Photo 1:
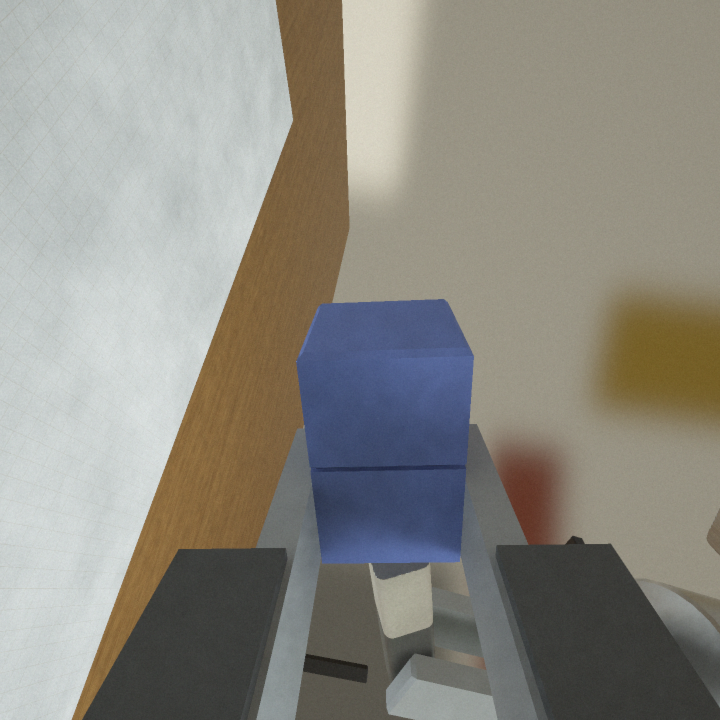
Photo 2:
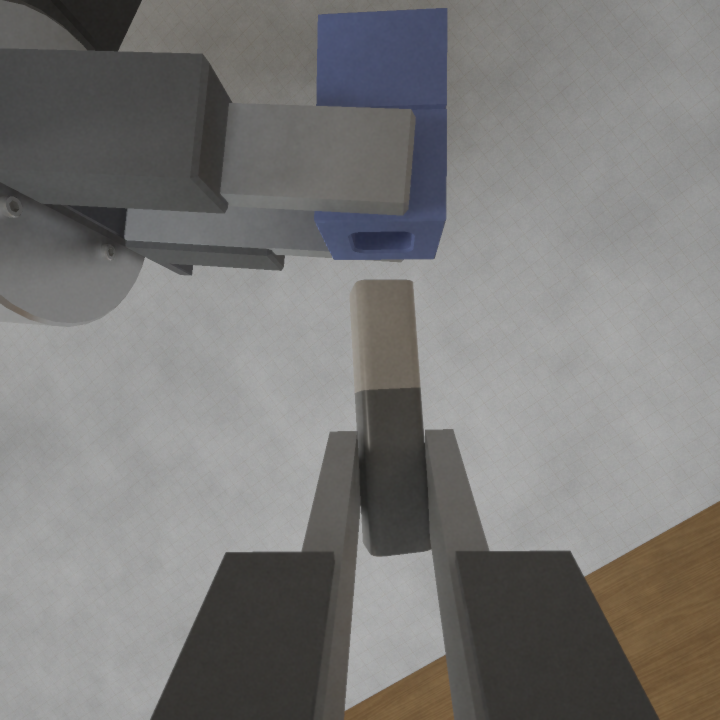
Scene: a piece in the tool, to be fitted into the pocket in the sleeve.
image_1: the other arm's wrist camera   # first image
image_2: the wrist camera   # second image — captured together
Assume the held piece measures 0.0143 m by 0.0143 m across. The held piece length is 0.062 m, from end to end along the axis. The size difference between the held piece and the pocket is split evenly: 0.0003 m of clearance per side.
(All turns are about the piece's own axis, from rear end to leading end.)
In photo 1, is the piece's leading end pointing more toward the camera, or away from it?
Toward
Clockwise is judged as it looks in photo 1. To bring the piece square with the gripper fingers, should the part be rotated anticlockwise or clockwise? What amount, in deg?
14° clockwise
